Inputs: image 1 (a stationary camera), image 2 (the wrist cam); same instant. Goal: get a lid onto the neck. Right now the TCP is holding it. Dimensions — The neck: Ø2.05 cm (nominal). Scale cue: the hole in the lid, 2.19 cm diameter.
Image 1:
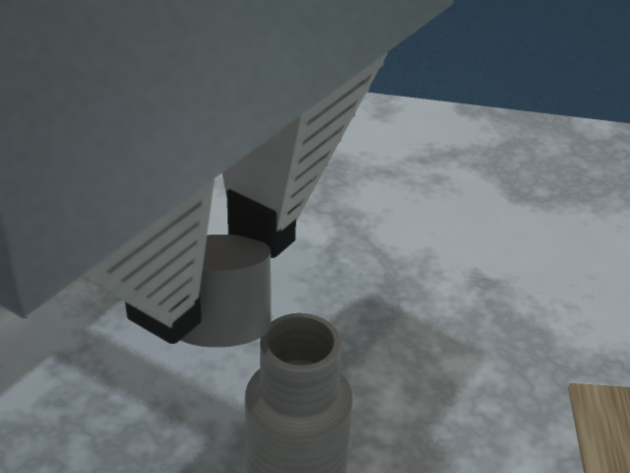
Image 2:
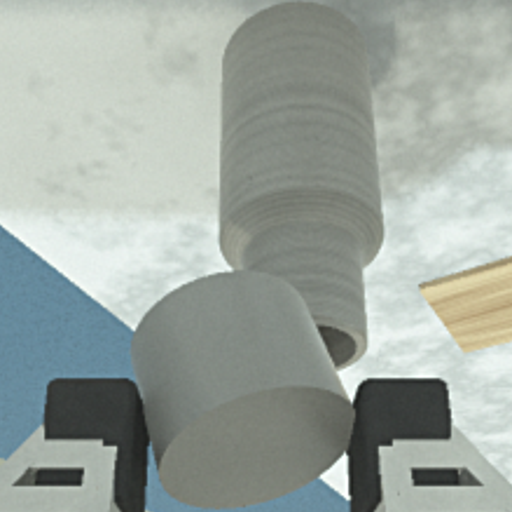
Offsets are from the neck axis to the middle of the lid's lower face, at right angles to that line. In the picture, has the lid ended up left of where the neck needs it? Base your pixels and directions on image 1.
Yes

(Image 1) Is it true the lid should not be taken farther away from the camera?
No

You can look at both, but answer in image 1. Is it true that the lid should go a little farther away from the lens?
Yes

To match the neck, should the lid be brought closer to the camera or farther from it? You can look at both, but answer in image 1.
Farther

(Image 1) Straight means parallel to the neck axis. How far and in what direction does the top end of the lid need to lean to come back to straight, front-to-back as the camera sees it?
21° toward the camera

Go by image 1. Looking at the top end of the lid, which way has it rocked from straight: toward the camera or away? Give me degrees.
Away from the camera, 21°
